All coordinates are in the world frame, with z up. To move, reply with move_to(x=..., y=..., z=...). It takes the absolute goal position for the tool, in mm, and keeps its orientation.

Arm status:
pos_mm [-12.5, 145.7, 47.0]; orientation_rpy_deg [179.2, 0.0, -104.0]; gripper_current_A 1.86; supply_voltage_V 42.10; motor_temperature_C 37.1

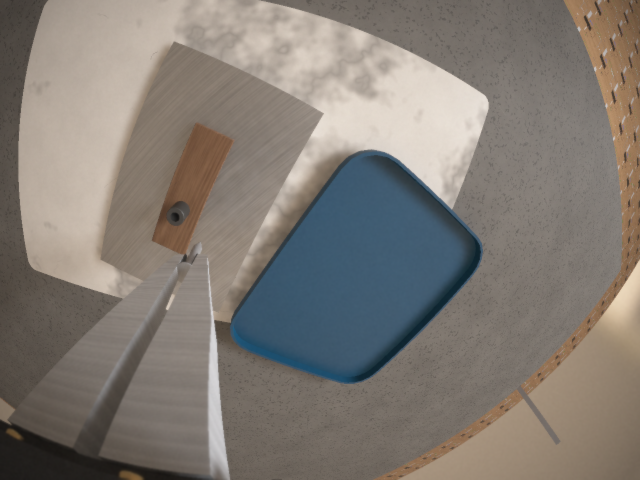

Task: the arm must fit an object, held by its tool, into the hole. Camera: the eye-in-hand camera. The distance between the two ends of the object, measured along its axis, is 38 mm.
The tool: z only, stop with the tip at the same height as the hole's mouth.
move_to(x=-12.5, y=145.7, z=44.9)
